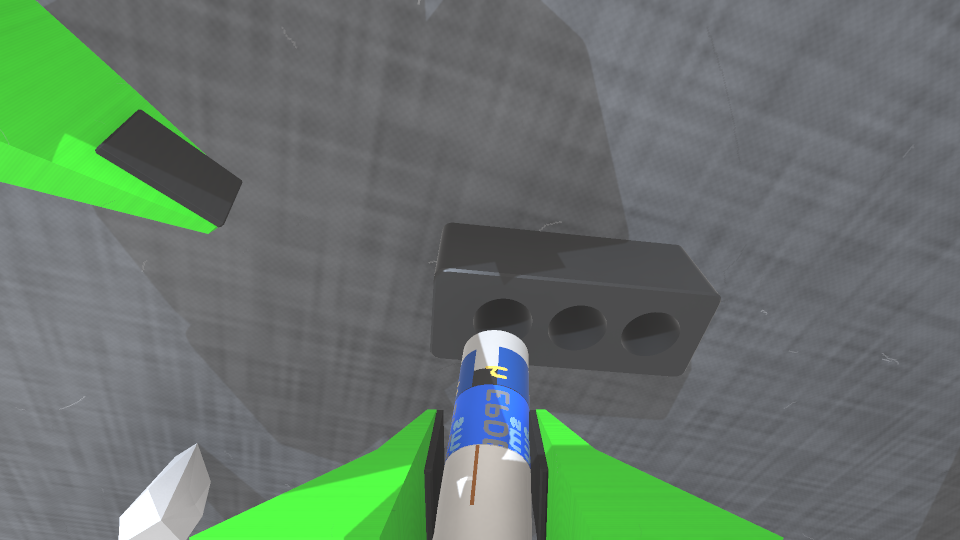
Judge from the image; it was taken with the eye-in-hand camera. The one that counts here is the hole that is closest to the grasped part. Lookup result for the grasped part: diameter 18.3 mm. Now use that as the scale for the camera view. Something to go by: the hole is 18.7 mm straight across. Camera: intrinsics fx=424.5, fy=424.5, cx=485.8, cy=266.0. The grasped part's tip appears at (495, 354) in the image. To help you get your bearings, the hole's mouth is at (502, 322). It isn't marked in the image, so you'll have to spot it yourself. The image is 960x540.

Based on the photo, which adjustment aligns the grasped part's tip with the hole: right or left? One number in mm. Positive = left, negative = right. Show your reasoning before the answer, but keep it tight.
Tip at (495, 354), hole at (502, 322)
Gap along the axis ≈ 15.4 mm
Pushed straight in, it lands at (494, 318)
Its miss has a component of 7.8 px left
Scale that way ≈ 3.19 px/mm
Offset = 7.8 / 3.19 = 2.4 mm
So: -2.4
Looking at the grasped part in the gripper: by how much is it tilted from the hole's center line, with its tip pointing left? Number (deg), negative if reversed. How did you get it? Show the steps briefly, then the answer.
Tip at (495, 354)
30 mm back along its center line: (488, 449)
If it were straight, that would be at (498, 450)
The difference has a component of 9.7 px left
At about 4.5 px/mm, that's 9.7 / 4.5 = 2.2 mm
Its rear end leans asin(2.2 / 30) = 4° that way, so its tip points right
So: -4
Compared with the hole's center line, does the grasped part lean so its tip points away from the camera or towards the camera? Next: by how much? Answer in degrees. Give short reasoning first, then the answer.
If it were straight, the grasped part would be seen about 44° from end-on
It's seen about 44° from end-on
Its rear end leans 44 - 44 = 0°
So: 0 deg
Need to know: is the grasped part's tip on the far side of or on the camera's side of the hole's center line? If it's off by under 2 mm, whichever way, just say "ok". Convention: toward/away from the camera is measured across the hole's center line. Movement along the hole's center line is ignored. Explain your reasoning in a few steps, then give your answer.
Tip at (495, 354), hole at (502, 322)
Gap along the axis ≈ 15.4 mm
Pushed straight in, it lands at (494, 318)
Its miss has a component of 3.8 px towards the camera
Scale that way ≈ 2.47 px/mm
Offset = 3.8 / 2.47 = 1.5 mm
So: ok
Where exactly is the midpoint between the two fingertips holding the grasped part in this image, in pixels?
(486, 441)
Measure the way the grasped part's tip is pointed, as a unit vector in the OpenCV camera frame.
[0.07, -0.53, 0.85]
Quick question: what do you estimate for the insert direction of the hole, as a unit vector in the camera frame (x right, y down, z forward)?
[0.00, -0.54, 0.84]
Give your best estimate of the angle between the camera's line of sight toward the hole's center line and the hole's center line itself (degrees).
40
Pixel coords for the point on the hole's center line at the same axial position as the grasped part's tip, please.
(504, 357)
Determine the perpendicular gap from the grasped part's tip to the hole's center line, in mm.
2.9
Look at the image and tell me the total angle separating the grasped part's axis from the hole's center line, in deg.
4
